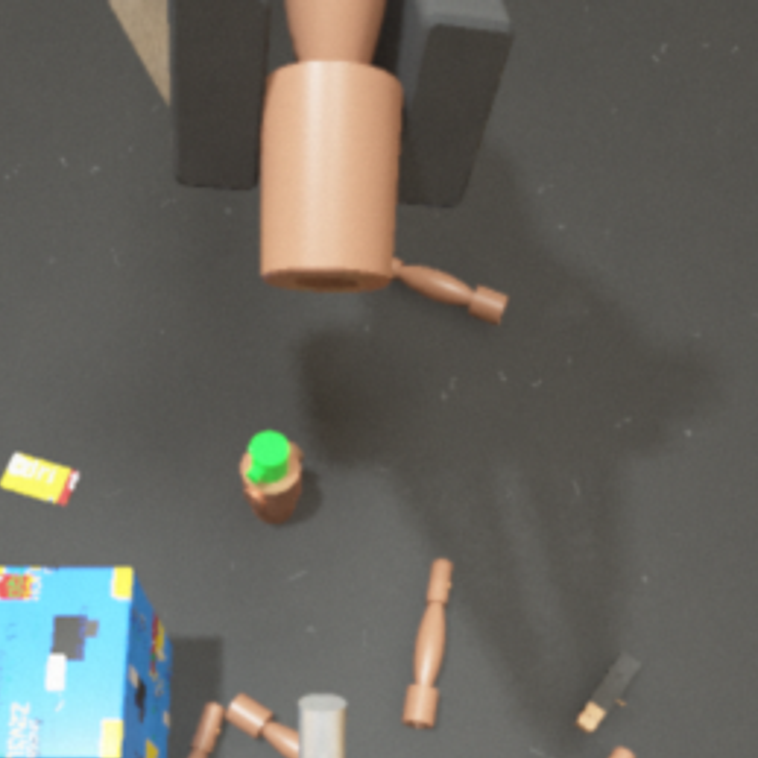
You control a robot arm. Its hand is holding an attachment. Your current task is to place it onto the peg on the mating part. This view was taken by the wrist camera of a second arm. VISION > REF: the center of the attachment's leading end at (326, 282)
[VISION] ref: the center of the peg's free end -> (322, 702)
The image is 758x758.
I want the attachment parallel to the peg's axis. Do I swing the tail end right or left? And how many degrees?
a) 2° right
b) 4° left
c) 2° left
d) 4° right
c

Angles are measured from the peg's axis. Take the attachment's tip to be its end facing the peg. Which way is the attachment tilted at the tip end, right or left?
Left

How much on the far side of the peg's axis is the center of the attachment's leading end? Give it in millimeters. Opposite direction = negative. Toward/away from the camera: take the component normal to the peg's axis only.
-1.6

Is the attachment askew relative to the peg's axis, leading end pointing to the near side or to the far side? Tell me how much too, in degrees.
0°

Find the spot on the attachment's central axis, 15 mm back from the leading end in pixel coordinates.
(332, 97)

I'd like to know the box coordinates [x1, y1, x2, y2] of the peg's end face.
[298, 694, 346, 711]

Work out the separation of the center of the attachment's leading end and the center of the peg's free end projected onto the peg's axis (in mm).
45.7

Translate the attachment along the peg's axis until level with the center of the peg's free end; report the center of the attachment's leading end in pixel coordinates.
(323, 707)
